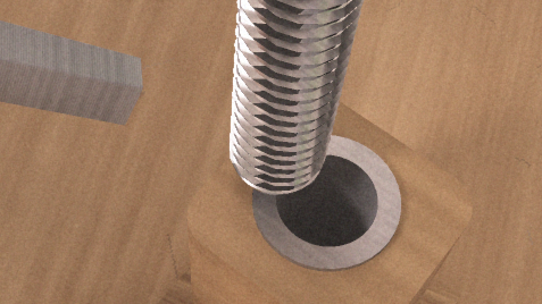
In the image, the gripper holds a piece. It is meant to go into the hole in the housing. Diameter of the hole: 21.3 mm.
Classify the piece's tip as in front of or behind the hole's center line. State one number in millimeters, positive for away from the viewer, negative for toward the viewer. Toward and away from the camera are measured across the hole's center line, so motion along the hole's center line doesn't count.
6.3

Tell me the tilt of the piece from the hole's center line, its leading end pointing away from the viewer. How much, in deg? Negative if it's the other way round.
-2

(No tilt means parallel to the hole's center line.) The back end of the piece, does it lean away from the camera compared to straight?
Yes
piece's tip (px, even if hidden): [276, 155]
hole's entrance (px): [327, 199]
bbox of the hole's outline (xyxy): [275, 154, 378, 246]
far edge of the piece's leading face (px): [284, 119]
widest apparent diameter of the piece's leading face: 87 px
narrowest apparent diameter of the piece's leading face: 74 px
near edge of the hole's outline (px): [318, 245]
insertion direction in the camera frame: [-0.04, 0.33, 0.94]
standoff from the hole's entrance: 2.8 mm
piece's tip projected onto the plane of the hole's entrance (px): [276, 162]
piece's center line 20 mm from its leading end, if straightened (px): [284, 101]
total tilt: 2°
